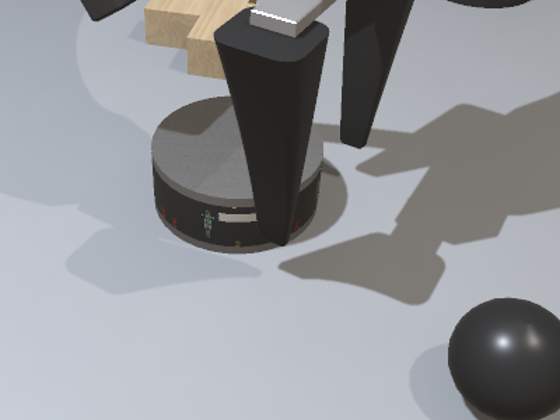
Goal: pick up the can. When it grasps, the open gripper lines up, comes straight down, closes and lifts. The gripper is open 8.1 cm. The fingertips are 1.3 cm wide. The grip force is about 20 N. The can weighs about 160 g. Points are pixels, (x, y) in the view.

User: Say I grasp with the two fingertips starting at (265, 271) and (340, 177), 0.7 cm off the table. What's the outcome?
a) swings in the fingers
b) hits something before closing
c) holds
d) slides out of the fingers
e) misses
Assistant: d
